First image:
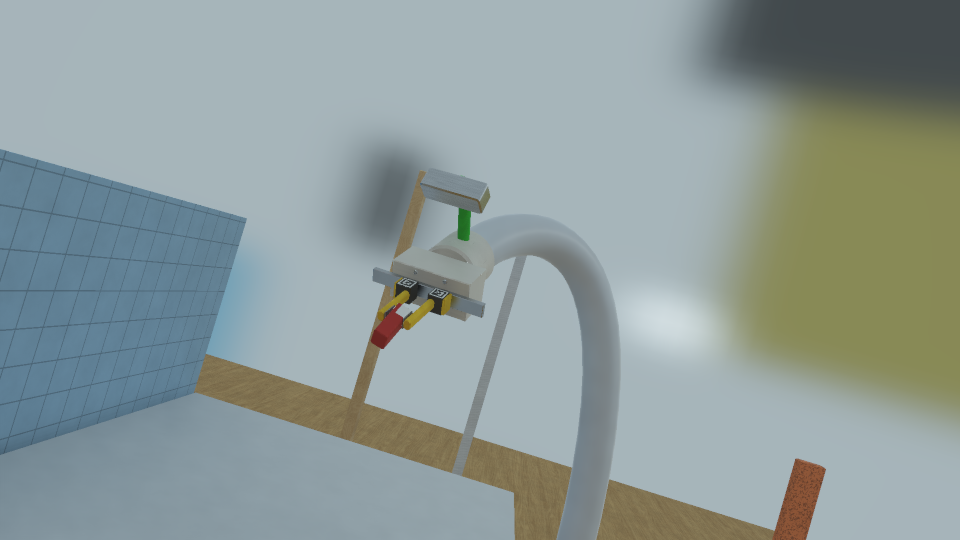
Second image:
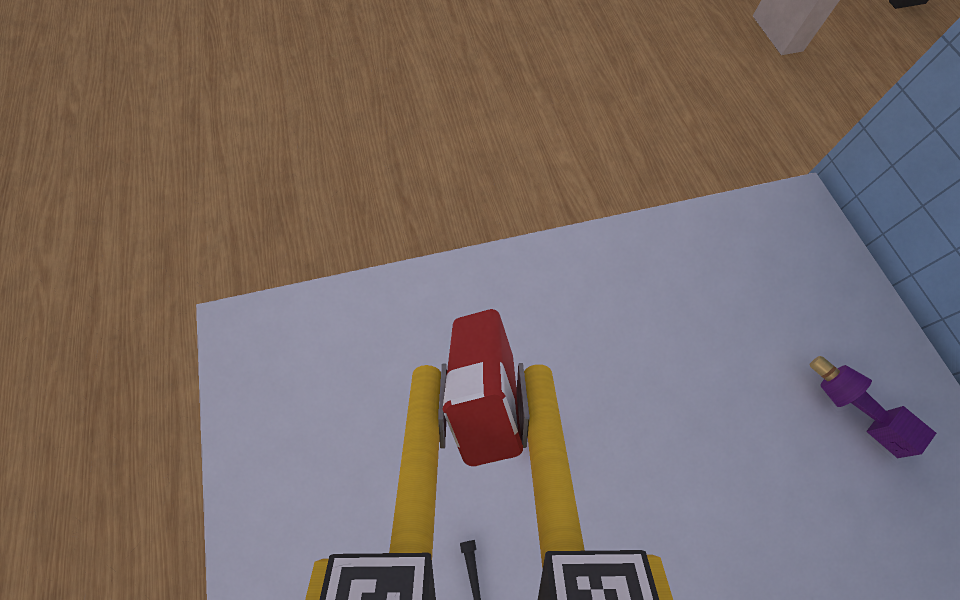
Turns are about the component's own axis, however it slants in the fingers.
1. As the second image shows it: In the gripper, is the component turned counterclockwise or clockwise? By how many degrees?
17° counterclockwise
